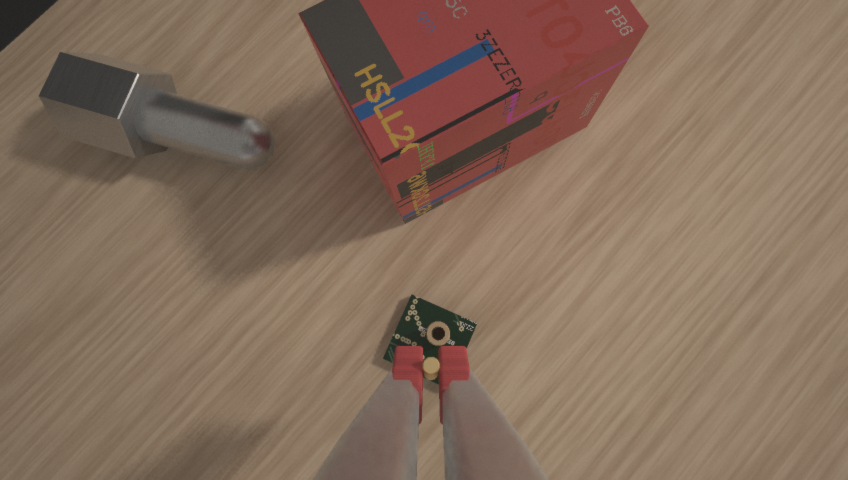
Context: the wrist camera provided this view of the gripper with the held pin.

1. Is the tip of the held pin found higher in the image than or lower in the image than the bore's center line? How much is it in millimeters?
lower, 12.7 mm
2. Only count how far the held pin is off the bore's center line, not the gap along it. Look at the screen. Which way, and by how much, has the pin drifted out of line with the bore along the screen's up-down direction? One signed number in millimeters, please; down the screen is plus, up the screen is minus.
+12.7 mm
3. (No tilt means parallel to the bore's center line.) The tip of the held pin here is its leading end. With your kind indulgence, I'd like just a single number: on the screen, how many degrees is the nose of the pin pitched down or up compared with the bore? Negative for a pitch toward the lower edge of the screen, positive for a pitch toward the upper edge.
-6°
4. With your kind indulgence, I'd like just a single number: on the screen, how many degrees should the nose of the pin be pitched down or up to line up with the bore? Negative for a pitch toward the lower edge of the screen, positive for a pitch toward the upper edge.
+6°
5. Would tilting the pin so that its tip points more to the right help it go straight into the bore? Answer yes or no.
yes
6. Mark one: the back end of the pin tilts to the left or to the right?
right
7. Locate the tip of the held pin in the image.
[430, 372]
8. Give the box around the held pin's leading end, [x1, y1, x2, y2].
[423, 365, 437, 380]
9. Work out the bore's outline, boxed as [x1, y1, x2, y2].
[431, 326, 444, 340]
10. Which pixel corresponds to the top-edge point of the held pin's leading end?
[430, 365]
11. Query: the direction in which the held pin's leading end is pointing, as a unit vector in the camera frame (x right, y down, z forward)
[0.01, 0.30, 0.95]
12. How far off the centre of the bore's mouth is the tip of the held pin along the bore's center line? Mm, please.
Can't tell exactly when looking along the axis: roughly 36 to 57 mm. A look from the side would help.
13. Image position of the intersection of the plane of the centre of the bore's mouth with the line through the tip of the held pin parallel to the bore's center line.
[435, 366]
